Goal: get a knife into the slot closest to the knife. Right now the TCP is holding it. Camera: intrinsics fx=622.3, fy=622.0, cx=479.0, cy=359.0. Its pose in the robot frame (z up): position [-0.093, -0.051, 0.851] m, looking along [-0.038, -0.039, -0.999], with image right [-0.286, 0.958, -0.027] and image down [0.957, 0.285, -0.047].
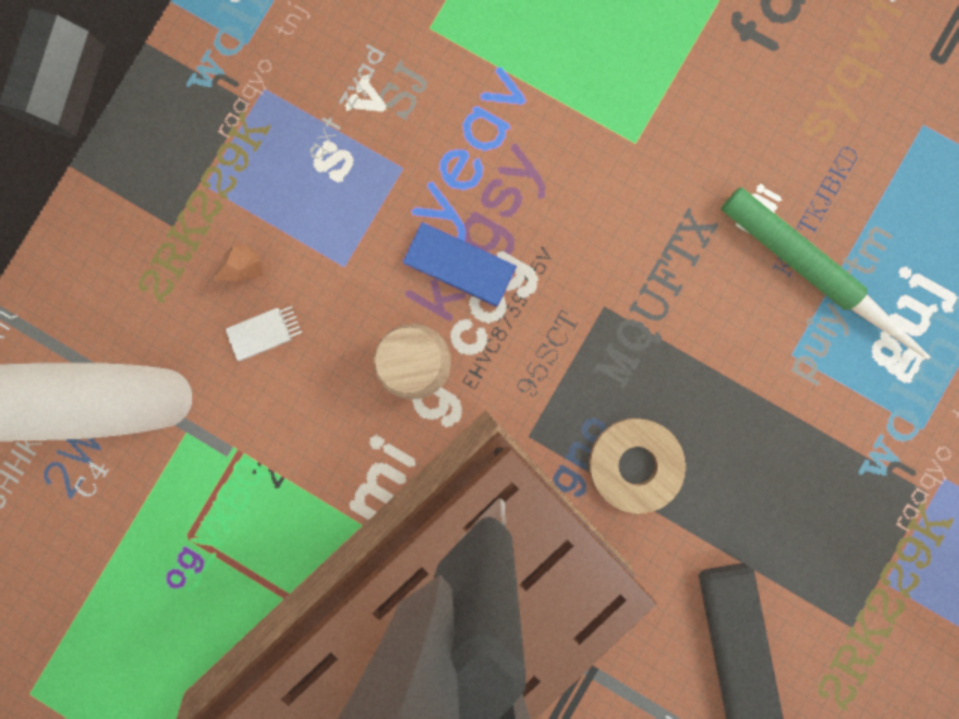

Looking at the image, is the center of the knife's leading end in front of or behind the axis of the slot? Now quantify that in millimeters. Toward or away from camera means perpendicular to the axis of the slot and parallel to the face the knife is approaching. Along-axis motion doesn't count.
7.2 mm in front

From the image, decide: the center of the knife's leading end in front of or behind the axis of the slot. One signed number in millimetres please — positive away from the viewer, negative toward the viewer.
-7.2

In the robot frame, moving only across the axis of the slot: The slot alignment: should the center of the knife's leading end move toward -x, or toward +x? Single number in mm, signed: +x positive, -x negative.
2.2

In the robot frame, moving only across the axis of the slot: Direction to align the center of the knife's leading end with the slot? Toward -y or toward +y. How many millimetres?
8.7 mm +y

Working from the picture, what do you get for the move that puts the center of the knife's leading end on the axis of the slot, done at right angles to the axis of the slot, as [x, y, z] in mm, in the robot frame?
[2.2, 8.7, -2.0]

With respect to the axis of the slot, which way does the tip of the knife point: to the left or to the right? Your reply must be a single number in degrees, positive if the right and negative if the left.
5

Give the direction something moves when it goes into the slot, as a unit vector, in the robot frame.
[-0.11, -0.20, -0.97]

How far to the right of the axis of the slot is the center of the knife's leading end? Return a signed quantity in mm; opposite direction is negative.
-5.8

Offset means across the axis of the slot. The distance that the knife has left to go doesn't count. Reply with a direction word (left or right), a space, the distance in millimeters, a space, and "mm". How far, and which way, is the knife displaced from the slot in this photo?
left 5.8 mm

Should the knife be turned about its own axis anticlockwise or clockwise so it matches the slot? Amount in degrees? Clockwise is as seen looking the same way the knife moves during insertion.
3° clockwise

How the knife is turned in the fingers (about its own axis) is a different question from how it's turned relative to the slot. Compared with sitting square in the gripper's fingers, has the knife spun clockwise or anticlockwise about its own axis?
anticlockwise

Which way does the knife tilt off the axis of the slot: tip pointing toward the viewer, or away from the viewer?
away

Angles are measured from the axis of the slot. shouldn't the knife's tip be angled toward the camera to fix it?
yes
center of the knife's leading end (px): [478, 520]
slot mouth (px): [490, 508]
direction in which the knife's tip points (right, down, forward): [0.03, 0.03, 1.00]
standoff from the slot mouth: 23.9 mm
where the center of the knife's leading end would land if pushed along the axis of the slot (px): [470, 497]
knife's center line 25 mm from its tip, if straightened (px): [488, 551]
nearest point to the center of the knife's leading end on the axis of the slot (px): [500, 532]
